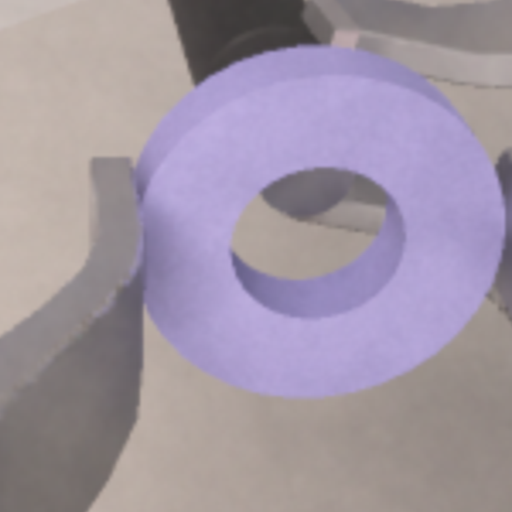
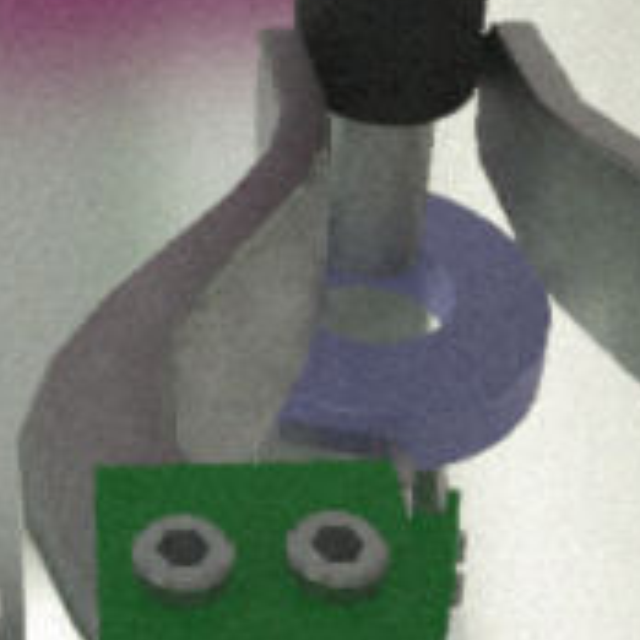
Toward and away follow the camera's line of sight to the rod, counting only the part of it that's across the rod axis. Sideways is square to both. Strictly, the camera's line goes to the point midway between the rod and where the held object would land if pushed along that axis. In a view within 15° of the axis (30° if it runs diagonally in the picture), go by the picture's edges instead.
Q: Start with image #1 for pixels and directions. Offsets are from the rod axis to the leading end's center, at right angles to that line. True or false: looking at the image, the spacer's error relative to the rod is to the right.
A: False

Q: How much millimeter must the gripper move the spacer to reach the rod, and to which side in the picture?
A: 1.8 mm to the right
